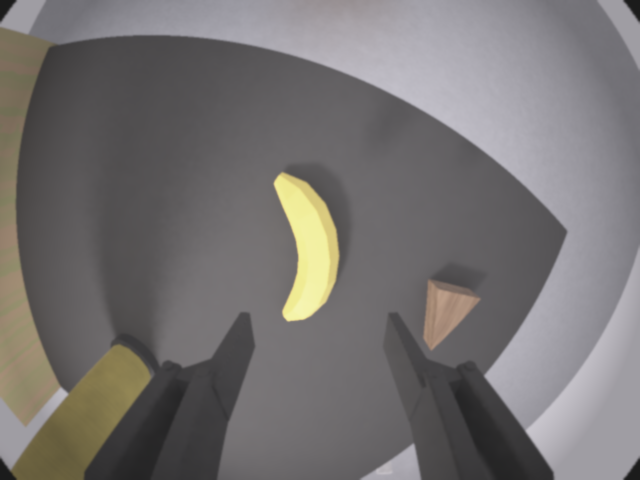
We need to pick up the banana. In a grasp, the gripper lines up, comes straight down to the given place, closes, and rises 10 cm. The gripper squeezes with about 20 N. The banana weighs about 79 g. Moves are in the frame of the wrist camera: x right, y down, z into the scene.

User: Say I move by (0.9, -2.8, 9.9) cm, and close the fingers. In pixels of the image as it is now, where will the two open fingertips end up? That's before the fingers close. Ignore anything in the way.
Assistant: (291, 260) and (367, 260)

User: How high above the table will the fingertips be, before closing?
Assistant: 0.8 cm

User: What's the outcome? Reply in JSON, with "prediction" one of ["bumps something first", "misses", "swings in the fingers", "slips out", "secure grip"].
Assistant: {"prediction": "secure grip"}
